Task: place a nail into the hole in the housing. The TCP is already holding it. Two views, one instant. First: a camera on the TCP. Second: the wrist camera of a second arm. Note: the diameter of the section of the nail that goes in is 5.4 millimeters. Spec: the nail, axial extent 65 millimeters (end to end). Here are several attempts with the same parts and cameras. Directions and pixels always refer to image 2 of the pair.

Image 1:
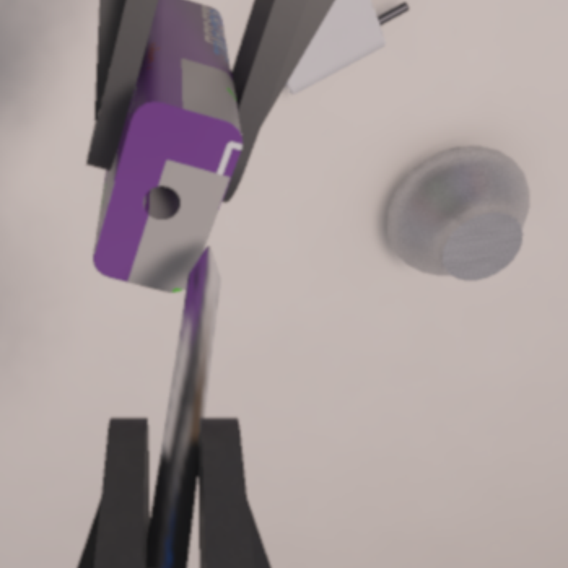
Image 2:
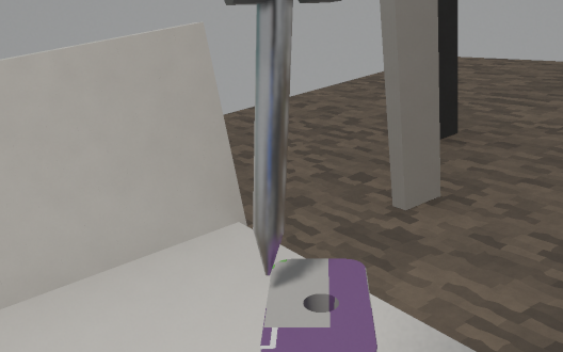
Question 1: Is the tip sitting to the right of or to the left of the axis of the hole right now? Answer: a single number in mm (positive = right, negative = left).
-9

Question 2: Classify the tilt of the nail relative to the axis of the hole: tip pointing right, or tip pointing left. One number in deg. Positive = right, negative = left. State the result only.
-4

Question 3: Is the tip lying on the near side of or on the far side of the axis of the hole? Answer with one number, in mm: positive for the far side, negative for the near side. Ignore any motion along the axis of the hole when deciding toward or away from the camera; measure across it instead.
5

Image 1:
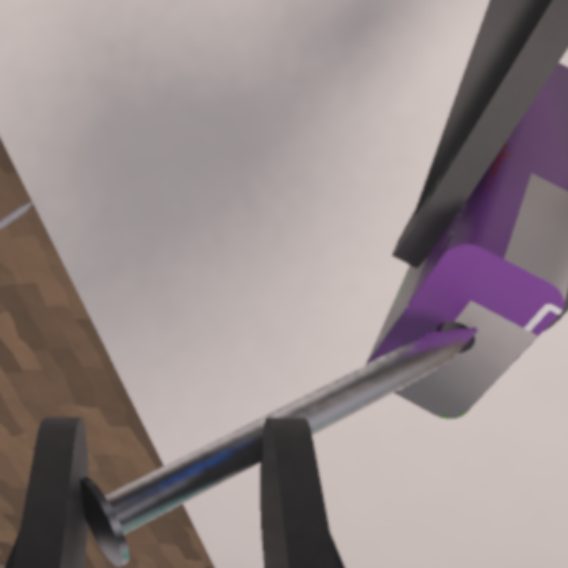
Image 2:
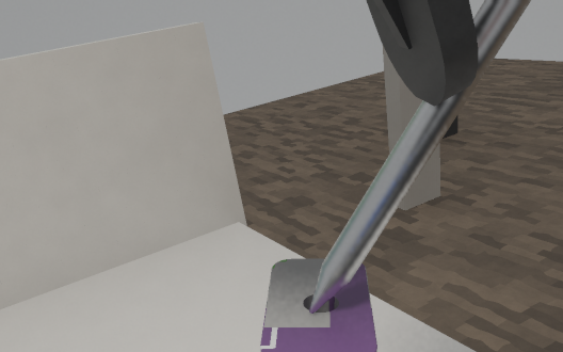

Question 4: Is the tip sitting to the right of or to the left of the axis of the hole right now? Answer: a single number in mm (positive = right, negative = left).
-2

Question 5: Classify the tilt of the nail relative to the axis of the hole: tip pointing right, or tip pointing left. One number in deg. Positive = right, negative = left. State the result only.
-31

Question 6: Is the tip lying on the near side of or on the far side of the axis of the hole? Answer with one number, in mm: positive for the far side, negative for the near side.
-4

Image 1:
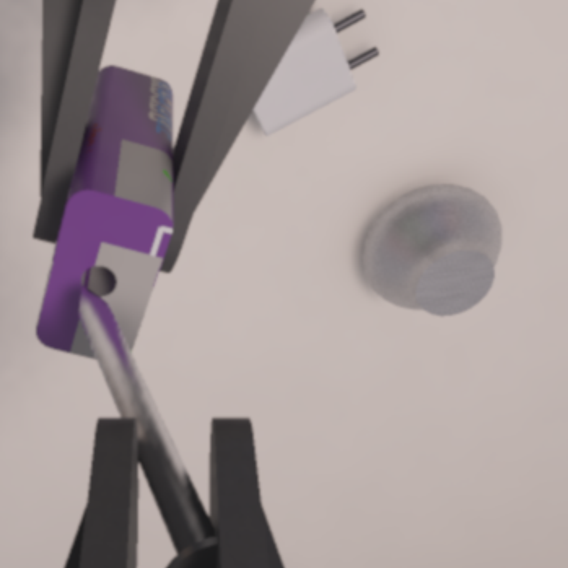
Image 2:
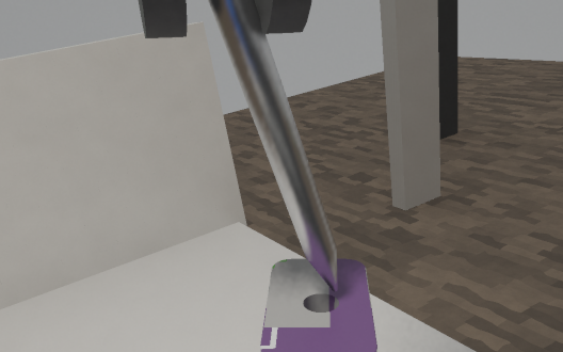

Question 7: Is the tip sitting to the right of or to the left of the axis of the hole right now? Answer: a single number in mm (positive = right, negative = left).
2

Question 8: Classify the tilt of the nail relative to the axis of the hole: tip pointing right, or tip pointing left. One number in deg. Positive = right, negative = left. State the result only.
17

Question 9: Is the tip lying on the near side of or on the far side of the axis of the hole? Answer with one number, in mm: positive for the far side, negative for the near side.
1

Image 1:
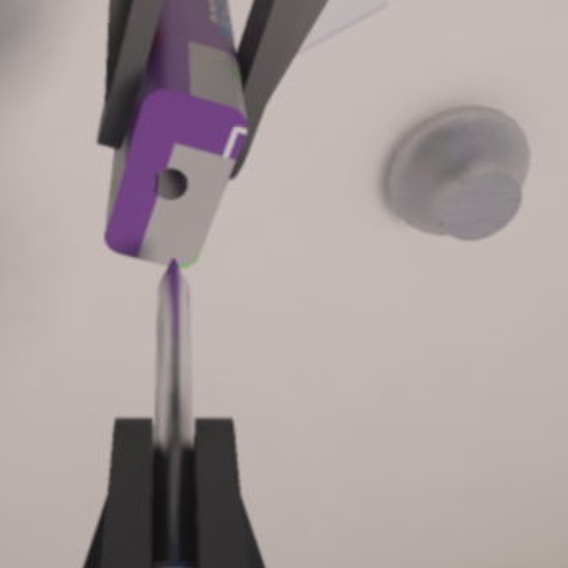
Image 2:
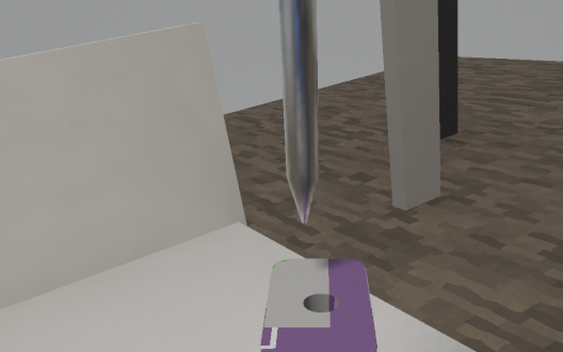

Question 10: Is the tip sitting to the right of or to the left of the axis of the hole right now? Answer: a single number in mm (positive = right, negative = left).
-3

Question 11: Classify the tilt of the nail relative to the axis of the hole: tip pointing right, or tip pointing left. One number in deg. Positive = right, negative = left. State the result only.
1

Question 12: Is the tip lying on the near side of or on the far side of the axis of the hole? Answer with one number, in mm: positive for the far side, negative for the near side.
8

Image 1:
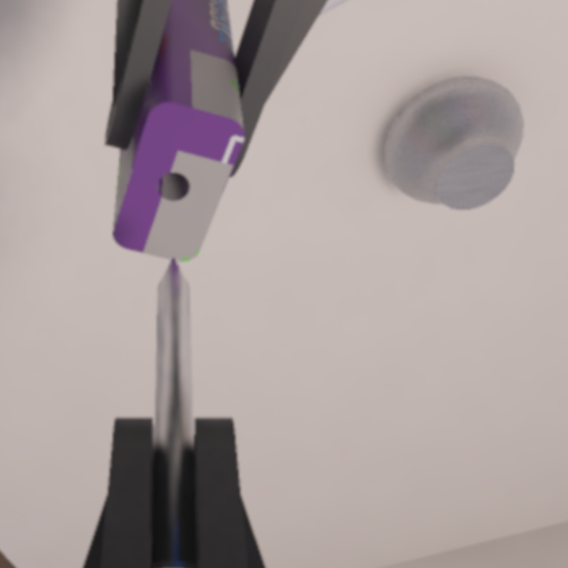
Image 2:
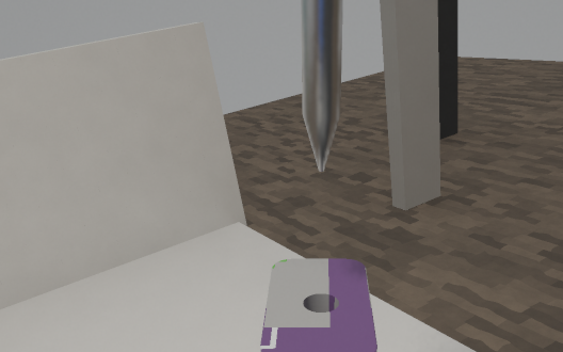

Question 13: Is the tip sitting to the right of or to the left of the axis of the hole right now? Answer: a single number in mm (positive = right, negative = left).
0

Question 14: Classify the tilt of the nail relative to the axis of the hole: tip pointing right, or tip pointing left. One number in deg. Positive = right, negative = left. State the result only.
0

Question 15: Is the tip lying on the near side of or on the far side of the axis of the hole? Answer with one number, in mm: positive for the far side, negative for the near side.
0
